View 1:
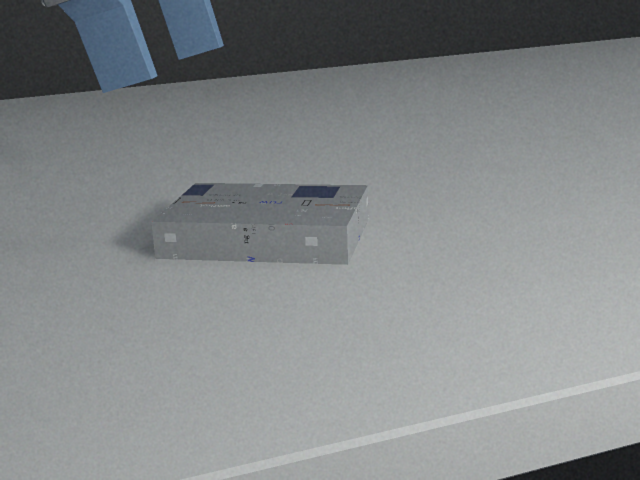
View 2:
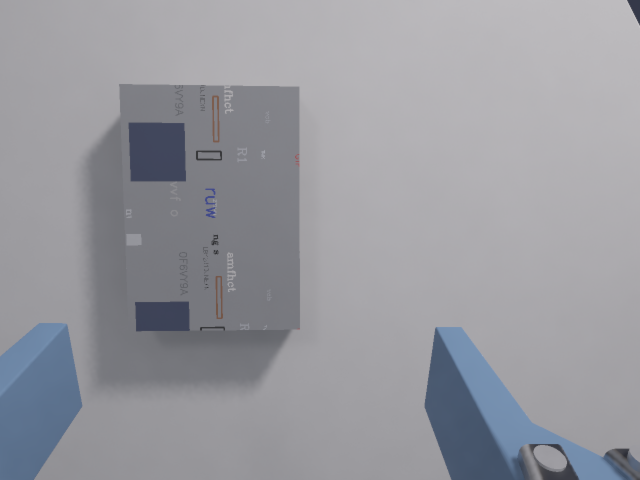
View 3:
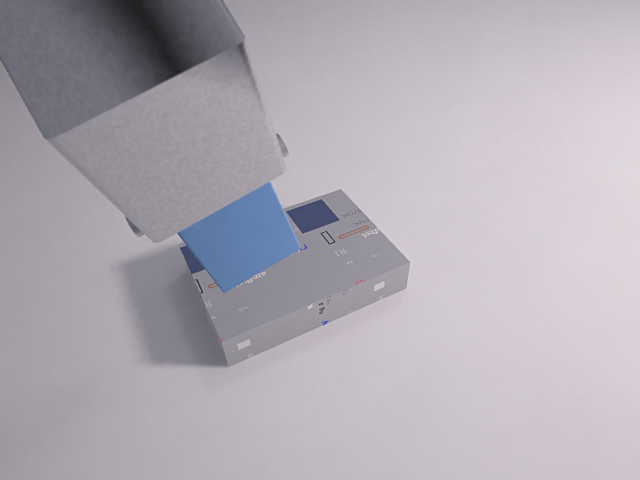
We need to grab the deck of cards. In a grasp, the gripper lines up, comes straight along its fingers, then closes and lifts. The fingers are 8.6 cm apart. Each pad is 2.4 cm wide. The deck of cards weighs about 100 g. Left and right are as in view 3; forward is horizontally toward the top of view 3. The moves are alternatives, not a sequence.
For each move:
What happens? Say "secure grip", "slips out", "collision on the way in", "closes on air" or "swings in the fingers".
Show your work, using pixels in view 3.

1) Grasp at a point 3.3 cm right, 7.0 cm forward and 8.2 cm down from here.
Open fingertips: (285, 184) and (354, 271)
Their height above the table: 1.1 cm
Way in: a finger hits the deck of cards at (334, 278).
Answer: collision on the way in

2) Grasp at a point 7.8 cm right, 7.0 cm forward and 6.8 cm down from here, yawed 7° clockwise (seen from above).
Open fingertips: (366, 160) and (437, 253)
Their height above the table: 2.5 cm
Way in: clear.
Between the pads: nothing. They close 1.1 cm to the side of it.
Answer: closes on air

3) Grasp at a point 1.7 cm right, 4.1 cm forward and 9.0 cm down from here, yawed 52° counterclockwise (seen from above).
Open fingertips: (210, 259) and (366, 280)
Their height above the table: 0.3 cm
Way in: a finger hits the deck of cards at (185, 259).
Answer: collision on the way in

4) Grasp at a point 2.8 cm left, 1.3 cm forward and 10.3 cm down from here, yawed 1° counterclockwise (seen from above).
Open fingertips: (176, 275) and (225, 398)
Their height above the table: -1.0 cm
Way in: a finger hits the table at (191, 413).
Answer: collision on the way in

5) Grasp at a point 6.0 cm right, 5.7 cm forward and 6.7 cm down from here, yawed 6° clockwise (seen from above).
Open fingertips: (335, 173) and (405, 272)
Their height above the table: 2.6 cm
Way in: clear.
Between the pads: nothing. They close 0.4 cm short of it.
Answer: closes on air
